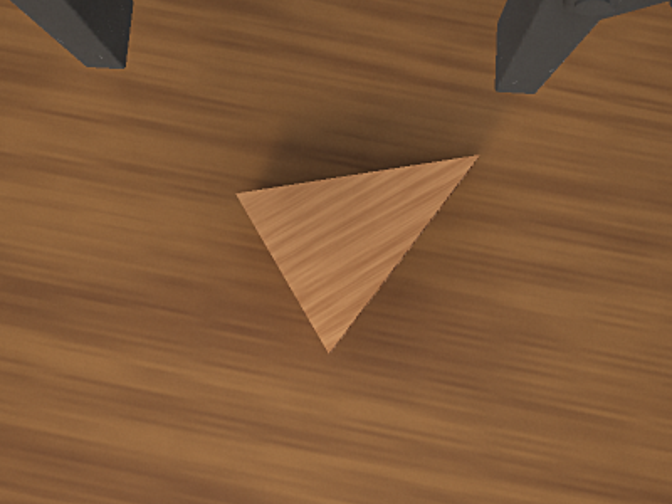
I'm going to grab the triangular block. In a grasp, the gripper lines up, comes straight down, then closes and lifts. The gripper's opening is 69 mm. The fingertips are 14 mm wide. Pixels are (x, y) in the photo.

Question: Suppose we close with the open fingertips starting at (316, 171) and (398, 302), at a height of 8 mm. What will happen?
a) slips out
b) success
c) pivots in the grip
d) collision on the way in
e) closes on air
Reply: b
